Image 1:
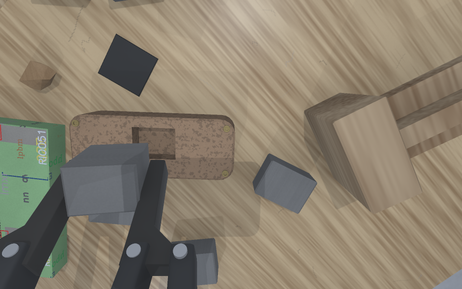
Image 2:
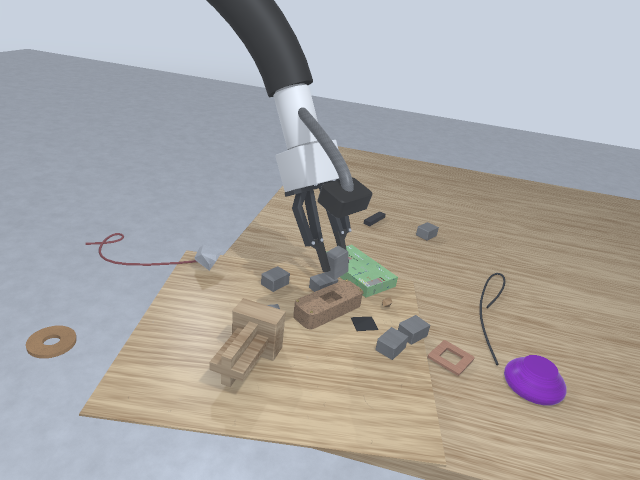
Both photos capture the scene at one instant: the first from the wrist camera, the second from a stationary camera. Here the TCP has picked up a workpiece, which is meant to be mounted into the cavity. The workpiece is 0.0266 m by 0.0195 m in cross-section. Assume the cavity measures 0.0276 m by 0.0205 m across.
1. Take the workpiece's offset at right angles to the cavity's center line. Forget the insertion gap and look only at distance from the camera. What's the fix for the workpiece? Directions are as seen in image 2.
Move it toward the camera.
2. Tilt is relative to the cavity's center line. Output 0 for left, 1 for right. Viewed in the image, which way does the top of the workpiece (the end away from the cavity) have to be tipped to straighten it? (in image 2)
1
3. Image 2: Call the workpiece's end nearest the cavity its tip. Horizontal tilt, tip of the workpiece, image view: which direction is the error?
Right
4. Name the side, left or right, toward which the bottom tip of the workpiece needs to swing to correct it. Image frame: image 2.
left
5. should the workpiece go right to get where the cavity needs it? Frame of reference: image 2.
no
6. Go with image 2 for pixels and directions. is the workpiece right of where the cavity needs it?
yes
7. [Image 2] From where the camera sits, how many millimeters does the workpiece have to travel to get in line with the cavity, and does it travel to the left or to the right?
2.6 mm, to the left
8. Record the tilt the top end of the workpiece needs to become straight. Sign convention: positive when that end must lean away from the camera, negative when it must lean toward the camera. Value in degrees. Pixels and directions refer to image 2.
7°
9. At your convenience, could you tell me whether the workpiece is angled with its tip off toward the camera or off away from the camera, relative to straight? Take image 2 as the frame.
Away
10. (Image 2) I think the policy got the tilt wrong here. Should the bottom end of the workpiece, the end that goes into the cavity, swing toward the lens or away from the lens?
toward
